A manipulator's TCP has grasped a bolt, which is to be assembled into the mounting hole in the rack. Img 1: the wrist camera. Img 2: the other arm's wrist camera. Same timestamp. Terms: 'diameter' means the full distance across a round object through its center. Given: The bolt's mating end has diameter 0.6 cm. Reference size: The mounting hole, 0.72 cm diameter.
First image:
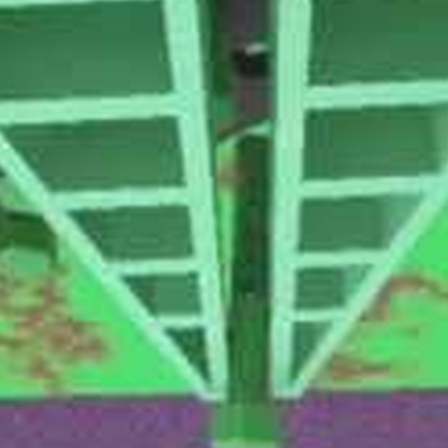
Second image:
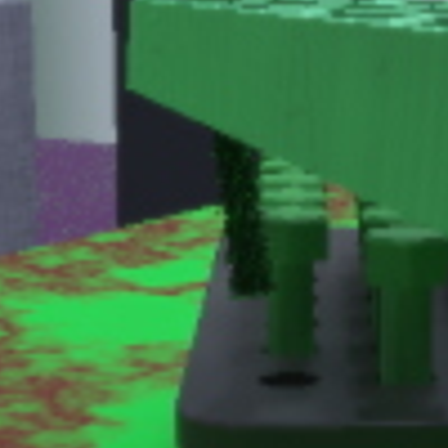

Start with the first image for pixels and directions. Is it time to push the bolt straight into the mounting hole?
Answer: Not yet. Tilt the bolt's rear end 2° right and 10° closer to the camera, pivoting on its leading end. Shift the bolt 4.9 mm closer to the camera. Then guide it straight in.
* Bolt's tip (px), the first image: [254, 142]
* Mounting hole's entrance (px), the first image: [254, 61]
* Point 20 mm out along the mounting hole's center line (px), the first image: [255, 189]
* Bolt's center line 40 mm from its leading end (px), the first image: [246, 422]
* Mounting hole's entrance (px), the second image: [289, 379]
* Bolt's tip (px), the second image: [253, 295]
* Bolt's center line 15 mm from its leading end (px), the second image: [236, 165]
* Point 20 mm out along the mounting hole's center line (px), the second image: [288, 207]
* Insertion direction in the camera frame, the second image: [-0.02, 0.99, 0.17]
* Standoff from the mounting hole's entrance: 9.3 mm
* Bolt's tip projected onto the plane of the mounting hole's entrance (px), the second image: [253, 374]
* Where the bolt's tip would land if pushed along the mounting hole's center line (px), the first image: [254, 85]
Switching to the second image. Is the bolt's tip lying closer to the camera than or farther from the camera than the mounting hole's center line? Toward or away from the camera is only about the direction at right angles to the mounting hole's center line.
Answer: Farther
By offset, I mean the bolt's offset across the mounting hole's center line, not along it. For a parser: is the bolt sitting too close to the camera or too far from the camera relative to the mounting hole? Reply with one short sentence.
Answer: It is too far from the camera.
